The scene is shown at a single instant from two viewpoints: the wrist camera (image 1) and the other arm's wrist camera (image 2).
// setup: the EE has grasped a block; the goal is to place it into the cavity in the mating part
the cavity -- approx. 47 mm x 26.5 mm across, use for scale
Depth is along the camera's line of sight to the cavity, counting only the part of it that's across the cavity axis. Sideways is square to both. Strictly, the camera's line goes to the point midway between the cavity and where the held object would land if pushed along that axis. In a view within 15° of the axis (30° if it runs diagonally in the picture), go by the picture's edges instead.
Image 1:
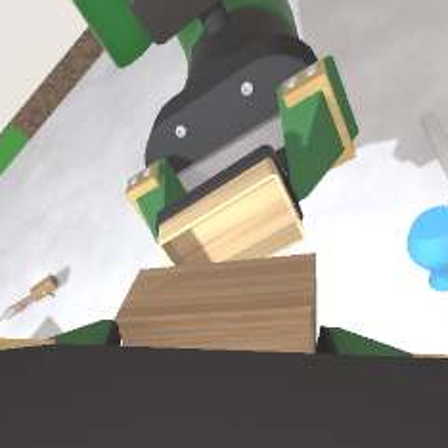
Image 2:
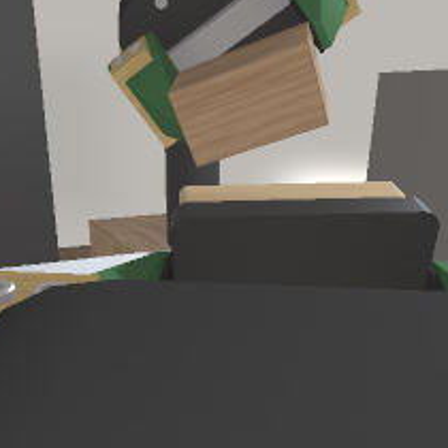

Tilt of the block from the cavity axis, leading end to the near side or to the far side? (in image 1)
Far side
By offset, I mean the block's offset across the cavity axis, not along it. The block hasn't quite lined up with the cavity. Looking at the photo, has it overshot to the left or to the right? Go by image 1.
It has overshot to the left.
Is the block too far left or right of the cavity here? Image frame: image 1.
left
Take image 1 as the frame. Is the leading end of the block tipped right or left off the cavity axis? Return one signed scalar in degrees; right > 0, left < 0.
12
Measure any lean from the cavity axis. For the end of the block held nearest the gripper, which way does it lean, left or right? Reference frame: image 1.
left
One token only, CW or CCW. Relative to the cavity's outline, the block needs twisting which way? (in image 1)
CCW
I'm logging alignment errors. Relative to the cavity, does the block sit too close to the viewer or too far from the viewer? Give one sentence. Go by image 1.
It sits too close to the viewer.
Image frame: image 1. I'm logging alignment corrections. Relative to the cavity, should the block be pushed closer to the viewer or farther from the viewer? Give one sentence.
It should be pushed farther from the viewer.
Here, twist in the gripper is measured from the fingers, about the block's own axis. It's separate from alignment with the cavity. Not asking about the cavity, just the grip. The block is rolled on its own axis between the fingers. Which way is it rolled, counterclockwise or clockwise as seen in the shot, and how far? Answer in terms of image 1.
Counterclockwise, 12°
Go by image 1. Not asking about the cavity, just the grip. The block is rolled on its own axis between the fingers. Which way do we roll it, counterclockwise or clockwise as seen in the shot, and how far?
Clockwise, 12°
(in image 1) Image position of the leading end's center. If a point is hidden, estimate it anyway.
(229, 302)
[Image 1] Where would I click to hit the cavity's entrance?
(230, 241)
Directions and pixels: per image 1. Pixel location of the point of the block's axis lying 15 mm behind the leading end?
(220, 334)
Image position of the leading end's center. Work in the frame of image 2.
(248, 110)
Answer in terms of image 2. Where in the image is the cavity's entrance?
(284, 243)
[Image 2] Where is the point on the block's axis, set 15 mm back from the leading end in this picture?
(251, 94)
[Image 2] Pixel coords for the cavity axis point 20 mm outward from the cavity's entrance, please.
(273, 214)
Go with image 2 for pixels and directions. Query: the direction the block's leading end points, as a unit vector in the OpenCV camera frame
[-0.12, 0.68, -0.72]
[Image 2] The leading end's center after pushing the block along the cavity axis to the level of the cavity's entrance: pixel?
(274, 170)
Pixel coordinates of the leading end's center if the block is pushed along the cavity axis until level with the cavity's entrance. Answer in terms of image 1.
(216, 198)
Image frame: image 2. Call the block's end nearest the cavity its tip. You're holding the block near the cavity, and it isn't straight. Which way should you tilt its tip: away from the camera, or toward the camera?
toward
